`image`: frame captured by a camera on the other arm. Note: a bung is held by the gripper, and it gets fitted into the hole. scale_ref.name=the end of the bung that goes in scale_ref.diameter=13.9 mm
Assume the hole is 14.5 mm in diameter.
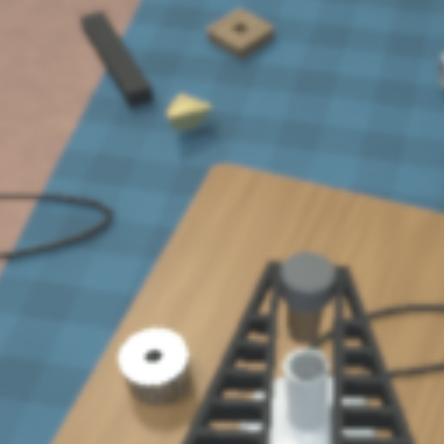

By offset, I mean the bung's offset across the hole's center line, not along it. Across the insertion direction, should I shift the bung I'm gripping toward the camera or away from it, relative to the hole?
I should shift it toward the camera.

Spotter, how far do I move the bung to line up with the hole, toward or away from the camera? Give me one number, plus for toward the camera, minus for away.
+6 mm

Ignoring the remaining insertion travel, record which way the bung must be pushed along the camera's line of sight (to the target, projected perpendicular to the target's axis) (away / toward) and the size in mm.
Toward, 6 mm

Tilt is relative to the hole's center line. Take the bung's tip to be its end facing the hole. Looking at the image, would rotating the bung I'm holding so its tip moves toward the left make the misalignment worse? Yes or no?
Yes

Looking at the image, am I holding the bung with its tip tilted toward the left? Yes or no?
Yes
